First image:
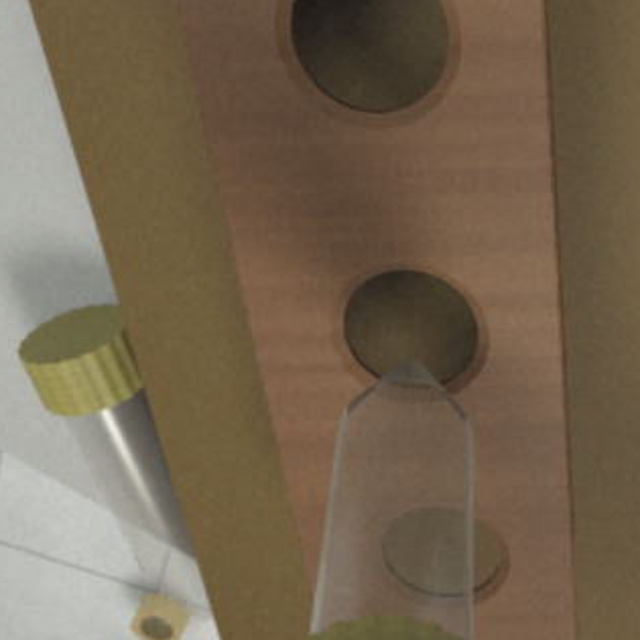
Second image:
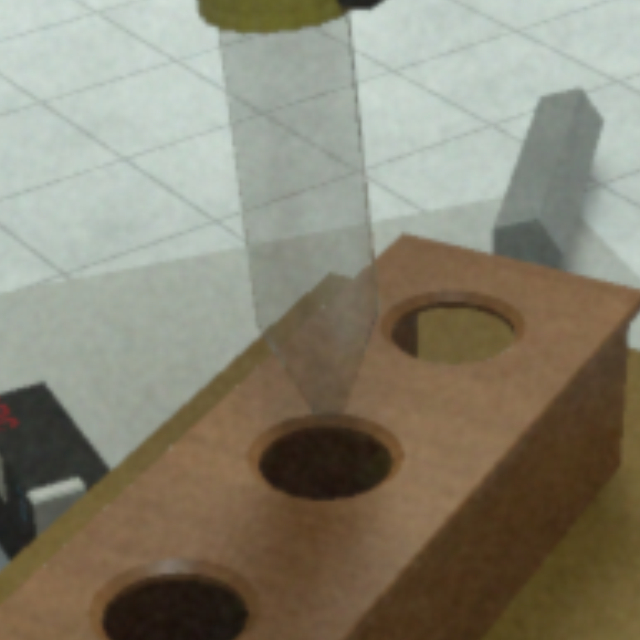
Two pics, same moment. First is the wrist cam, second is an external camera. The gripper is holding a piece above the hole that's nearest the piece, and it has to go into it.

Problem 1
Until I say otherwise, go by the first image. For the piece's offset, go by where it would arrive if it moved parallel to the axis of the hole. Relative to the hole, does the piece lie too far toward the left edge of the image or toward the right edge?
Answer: It lies too far toward the right edge.

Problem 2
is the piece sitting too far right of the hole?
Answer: yes

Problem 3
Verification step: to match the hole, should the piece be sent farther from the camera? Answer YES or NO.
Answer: NO

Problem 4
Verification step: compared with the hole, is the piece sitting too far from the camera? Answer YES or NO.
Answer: YES

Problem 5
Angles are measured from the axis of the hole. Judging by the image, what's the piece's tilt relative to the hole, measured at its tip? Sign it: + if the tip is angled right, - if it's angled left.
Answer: -5.3°

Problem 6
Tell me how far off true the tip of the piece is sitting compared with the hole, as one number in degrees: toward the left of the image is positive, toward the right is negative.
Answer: 5.3°

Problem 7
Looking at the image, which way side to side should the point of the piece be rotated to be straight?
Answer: Right
